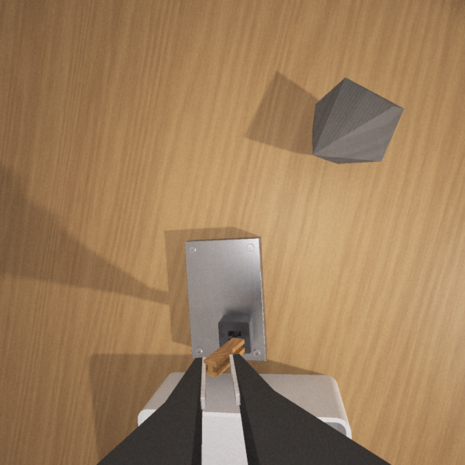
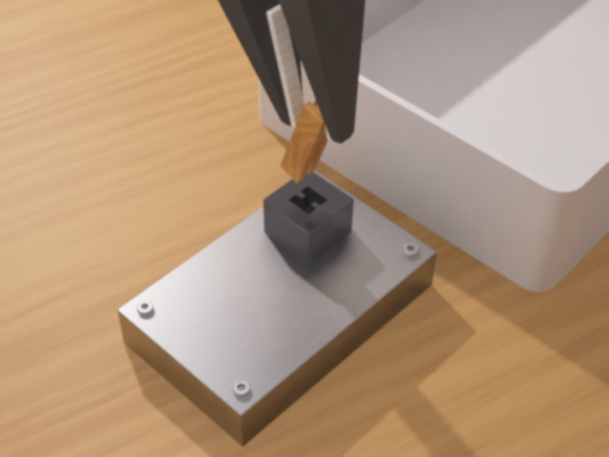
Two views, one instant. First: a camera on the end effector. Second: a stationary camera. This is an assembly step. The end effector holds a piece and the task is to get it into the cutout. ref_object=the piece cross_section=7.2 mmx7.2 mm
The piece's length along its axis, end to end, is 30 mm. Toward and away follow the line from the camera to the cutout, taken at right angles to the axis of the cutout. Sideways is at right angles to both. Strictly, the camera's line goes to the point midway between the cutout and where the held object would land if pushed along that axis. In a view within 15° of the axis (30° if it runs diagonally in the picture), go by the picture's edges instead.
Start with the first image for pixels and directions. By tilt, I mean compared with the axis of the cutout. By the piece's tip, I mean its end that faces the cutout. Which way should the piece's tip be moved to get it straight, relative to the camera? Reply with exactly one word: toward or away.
away
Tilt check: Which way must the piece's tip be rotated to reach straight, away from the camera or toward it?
The tip must be rotated 8° away from the camera.
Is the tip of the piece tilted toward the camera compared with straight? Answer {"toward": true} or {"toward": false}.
{"toward": true}
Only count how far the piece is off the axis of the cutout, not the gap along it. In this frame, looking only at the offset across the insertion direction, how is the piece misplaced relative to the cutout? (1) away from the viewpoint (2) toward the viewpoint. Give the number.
2
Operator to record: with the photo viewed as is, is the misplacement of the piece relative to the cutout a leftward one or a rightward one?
Rightward
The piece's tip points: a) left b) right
b
